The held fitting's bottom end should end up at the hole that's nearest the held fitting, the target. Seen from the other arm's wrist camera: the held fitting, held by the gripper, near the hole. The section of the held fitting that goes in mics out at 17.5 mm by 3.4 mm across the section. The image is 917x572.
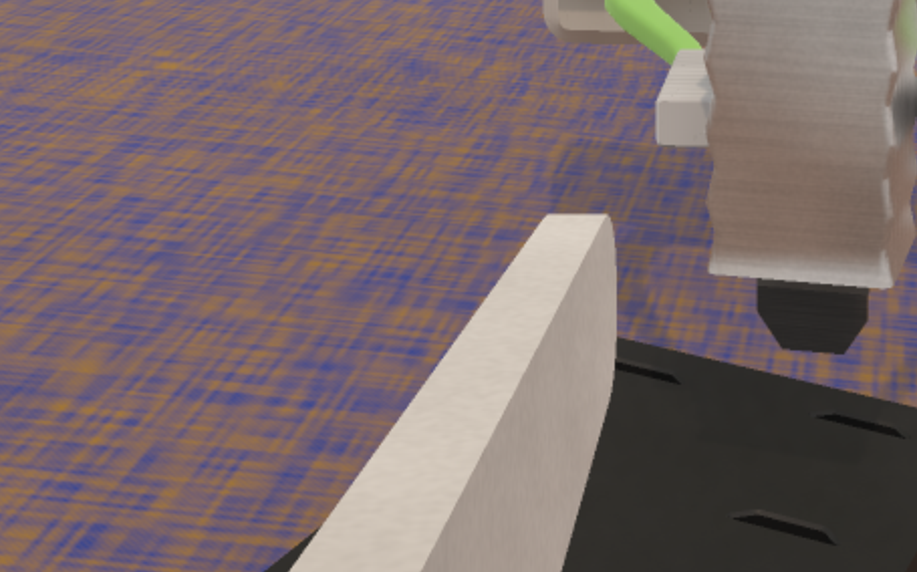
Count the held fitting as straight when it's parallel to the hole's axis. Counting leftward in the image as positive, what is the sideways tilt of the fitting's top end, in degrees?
5°

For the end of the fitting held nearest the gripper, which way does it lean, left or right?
left

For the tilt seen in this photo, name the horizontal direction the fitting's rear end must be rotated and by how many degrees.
Right, 5°

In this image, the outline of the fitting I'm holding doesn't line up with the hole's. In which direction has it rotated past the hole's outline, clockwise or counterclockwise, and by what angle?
Counterclockwise, 7°.

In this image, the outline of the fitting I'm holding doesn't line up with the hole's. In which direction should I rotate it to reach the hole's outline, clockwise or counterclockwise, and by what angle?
Clockwise, 7°.

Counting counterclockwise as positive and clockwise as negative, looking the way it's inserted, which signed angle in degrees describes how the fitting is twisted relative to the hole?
7°

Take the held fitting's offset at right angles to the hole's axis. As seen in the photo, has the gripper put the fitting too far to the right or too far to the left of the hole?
It has put it too far to the right.

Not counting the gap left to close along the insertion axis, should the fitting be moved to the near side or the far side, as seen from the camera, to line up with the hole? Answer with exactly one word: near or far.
near
